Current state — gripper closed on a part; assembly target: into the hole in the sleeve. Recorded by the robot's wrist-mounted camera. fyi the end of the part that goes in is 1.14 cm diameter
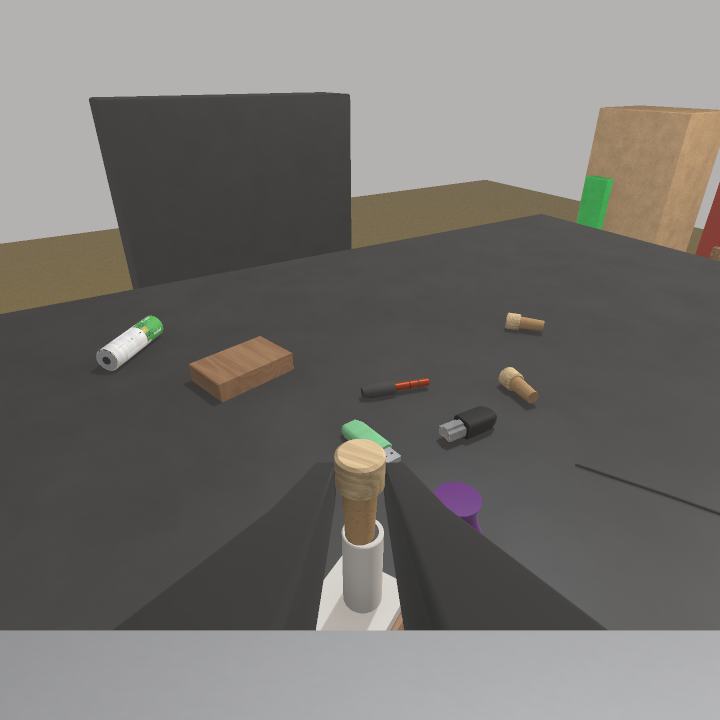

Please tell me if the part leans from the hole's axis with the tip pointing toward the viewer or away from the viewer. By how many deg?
0°
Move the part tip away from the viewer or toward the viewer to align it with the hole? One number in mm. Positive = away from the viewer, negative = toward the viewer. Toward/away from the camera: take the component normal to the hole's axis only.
8.8
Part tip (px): (359, 533)
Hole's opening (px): (362, 531)
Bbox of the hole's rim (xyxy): [346, 518, 378, 544]
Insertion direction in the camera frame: [0.00, 0.87, 0.49]
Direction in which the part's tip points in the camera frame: [0.00, 0.87, 0.49]
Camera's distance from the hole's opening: 19.7 cm
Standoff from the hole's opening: 8.6 mm
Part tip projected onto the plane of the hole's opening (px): (359, 550)
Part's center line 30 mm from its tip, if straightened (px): (359, 466)
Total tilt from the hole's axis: 0°
